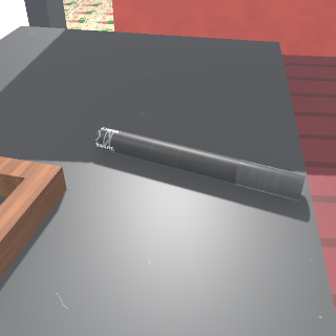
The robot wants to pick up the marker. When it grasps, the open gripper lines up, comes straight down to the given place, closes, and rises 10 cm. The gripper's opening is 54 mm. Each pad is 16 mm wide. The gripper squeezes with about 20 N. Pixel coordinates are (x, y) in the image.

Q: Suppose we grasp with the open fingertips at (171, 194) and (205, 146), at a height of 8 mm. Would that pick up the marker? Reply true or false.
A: true
